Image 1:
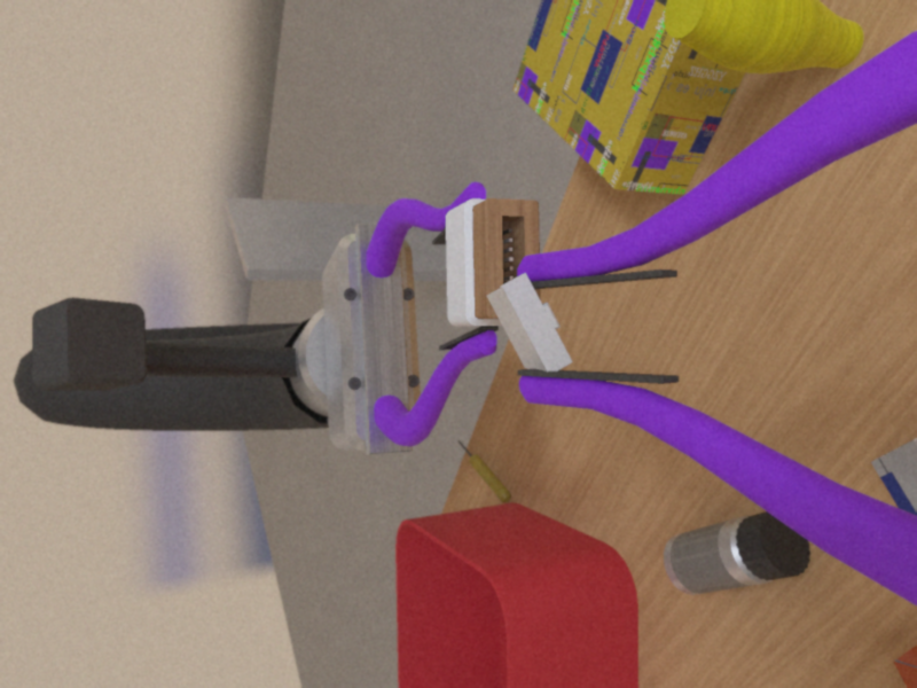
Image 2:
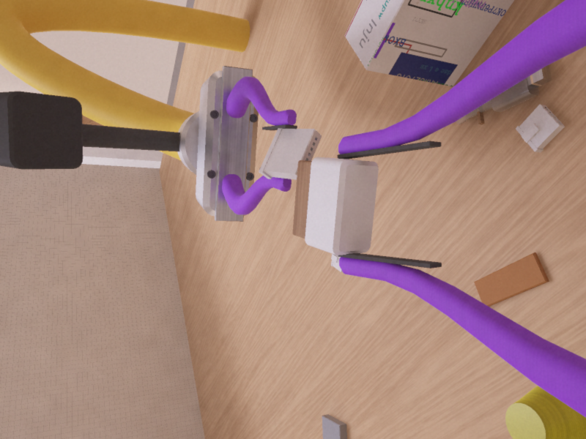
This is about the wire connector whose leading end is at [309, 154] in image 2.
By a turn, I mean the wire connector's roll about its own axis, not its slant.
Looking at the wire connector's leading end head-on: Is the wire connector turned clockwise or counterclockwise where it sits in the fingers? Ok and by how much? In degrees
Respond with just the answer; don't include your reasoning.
Clockwise, 27 degrees
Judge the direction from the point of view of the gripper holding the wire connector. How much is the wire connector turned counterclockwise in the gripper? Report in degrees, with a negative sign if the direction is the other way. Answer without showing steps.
27
